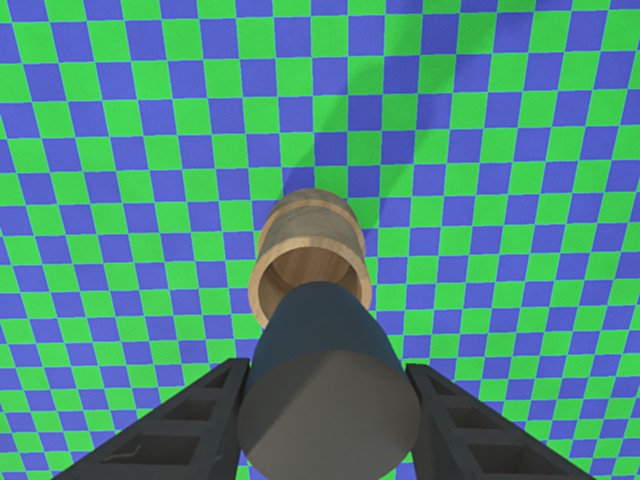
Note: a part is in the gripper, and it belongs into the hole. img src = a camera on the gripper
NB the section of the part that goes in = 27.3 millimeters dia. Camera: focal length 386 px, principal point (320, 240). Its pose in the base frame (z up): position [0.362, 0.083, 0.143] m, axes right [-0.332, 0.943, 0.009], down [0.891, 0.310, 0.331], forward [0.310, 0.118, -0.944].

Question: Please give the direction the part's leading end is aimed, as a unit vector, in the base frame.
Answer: [0.01, -0.05, -1.00]

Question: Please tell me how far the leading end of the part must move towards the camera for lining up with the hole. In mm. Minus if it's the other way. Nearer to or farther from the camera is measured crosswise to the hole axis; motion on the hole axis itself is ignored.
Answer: -1.0

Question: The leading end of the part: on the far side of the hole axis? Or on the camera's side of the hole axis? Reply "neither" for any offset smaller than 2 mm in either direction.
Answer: neither

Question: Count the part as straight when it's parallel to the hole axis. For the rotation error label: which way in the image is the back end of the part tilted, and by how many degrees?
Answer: Right, 3°

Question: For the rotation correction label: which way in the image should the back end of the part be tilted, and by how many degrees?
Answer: Left, 3°

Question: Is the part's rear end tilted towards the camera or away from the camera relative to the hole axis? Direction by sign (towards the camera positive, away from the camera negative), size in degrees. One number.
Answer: -1

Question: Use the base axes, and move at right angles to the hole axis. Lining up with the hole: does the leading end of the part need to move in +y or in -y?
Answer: -y

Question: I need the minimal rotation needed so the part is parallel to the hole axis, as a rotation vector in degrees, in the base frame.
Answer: [3, 0, 0]

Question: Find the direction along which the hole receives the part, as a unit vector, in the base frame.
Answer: [0.00, 0.00, -1.00]
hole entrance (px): (310, 295)
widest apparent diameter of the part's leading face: 90 px
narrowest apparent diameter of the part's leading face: 77 px
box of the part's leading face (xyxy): [273, 281, 363, 358]
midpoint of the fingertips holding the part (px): (327, 380)
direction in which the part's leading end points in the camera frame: [-0.06, -0.34, 0.94]
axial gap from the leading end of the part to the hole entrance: 14.9 mm
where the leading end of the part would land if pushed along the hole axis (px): (318, 291)
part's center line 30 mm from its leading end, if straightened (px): (320, 422)
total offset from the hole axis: 2.4 mm
